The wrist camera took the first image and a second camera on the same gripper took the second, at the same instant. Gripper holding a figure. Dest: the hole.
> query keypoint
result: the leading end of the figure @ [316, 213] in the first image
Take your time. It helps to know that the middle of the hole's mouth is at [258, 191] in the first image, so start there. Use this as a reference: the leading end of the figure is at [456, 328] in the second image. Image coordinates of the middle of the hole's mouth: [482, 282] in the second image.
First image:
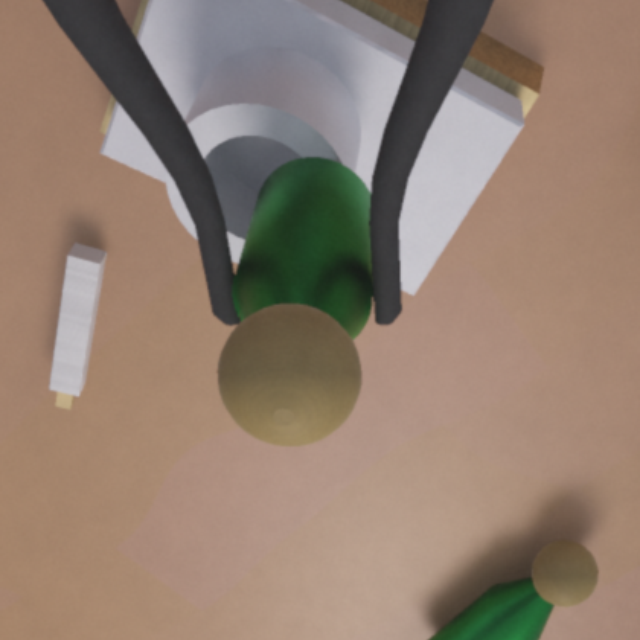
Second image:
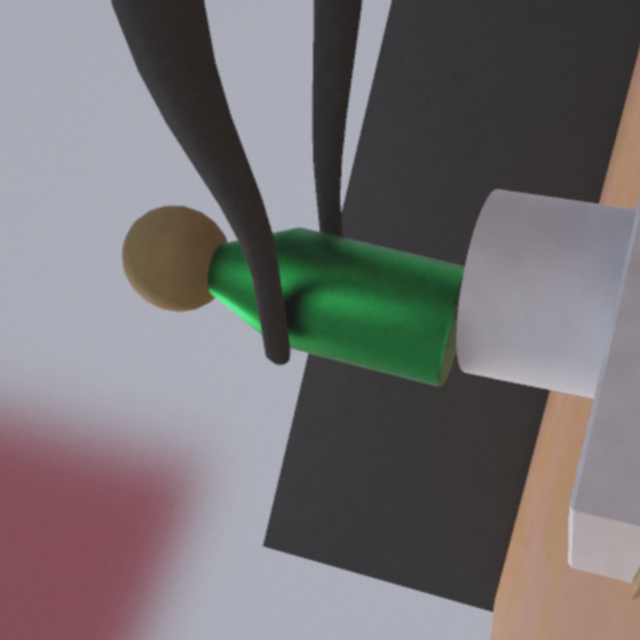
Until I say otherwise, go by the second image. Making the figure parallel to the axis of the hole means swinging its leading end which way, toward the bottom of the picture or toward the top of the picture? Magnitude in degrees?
3.4 degrees up

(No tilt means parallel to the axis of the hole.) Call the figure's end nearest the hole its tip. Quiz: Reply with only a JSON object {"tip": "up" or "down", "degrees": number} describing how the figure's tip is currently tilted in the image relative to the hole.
{"tip": "down", "degrees": 3.4}

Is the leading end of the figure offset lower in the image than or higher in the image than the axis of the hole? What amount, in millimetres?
8.8 mm lower

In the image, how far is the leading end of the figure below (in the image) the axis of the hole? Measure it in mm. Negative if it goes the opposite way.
+8.8

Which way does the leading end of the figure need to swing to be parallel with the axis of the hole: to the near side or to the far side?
Near side

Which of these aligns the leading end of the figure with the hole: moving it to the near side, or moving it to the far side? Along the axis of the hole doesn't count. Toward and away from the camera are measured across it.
Far side

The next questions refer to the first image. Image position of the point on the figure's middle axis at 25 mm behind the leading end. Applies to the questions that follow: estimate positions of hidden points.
[306, 277]

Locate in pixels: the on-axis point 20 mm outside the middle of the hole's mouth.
[239, 252]

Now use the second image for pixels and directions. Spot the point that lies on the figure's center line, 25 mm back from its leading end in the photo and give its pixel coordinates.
[323, 295]

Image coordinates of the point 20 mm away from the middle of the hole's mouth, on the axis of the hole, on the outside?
[380, 264]

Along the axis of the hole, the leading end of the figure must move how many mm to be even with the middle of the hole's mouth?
1.8 mm

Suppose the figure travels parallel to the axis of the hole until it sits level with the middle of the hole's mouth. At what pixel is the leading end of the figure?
[466, 329]

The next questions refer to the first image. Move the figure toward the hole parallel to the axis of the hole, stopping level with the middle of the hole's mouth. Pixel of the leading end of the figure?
[317, 208]
